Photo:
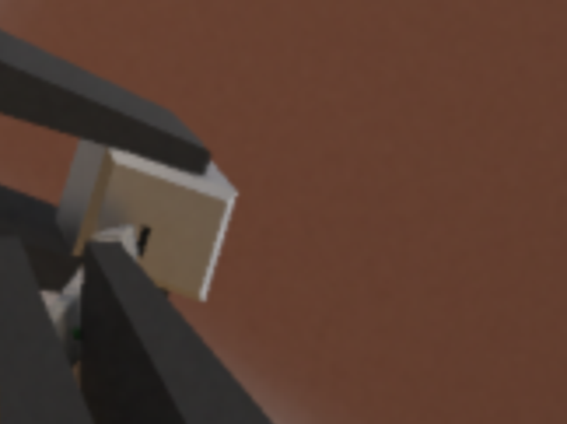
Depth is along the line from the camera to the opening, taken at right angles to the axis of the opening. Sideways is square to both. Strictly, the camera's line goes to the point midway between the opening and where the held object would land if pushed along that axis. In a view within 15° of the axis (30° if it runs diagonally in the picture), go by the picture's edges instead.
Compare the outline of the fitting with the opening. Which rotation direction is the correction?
Clockwise

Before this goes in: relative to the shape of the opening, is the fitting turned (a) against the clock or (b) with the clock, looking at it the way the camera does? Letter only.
a

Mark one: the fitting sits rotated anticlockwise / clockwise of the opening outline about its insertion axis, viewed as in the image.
anticlockwise

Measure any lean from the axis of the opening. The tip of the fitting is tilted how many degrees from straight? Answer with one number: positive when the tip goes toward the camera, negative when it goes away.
-21°

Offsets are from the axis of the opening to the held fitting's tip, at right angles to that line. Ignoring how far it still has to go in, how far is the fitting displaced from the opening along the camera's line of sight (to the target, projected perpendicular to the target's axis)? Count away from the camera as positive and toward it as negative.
-2 mm

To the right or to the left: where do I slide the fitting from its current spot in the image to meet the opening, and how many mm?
To the right, 1 mm

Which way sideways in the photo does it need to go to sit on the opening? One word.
right

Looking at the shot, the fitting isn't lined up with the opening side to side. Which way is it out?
Left

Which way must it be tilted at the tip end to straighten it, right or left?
left

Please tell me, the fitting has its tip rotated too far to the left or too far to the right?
Too far to the right.
